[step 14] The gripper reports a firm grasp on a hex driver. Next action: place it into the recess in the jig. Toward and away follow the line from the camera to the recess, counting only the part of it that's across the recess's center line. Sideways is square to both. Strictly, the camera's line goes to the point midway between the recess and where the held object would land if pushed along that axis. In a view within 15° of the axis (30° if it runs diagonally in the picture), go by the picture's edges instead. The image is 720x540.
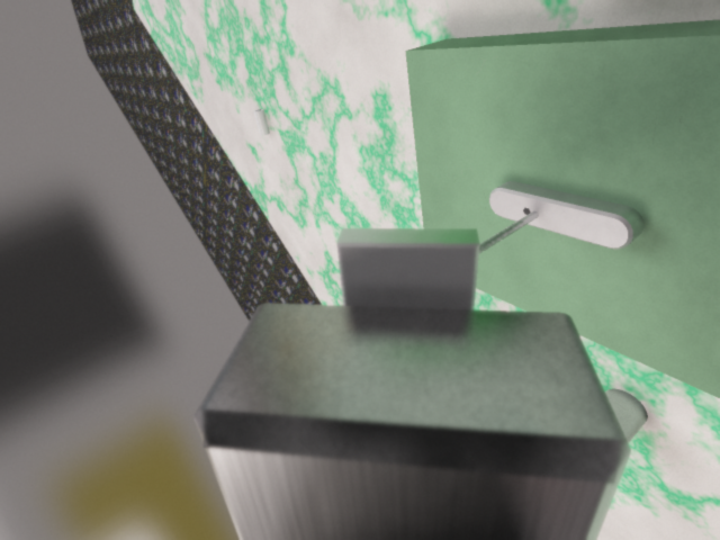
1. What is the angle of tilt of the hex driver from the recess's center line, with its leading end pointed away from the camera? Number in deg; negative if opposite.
-1
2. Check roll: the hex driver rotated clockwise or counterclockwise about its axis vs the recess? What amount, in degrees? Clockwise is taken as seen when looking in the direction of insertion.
Unclear from this view: probably between 11° clockwise and 31° counterclockwise. I'd look again from closer, or from another side.
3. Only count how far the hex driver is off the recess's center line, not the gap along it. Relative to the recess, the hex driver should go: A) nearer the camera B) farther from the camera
B
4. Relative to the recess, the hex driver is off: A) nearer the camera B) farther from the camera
A
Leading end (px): (535, 214)
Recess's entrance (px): (526, 211)
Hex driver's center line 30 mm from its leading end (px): (489, 243)
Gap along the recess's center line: 0.2 mm
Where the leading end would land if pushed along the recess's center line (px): (536, 214)
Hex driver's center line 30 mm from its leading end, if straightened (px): (490, 243)
